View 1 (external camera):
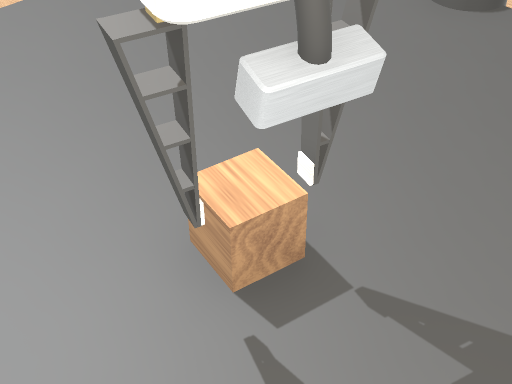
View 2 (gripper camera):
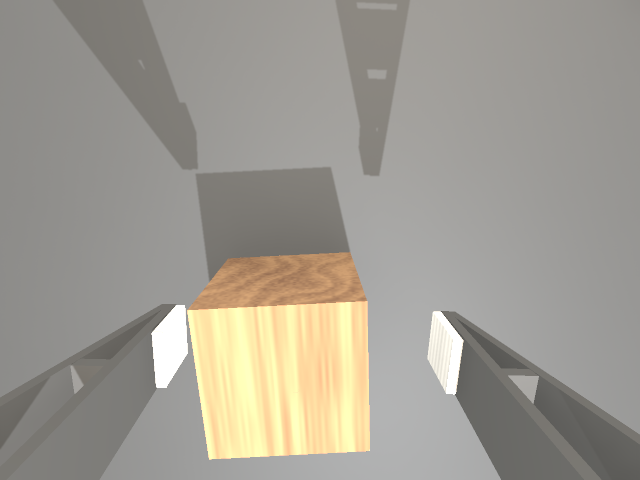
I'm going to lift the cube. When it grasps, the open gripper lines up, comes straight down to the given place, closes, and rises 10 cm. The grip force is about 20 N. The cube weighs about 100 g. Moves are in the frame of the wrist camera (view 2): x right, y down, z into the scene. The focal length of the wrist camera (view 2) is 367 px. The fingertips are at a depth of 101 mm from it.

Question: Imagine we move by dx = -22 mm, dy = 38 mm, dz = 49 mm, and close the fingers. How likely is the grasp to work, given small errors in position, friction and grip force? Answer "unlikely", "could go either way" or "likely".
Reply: unlikely
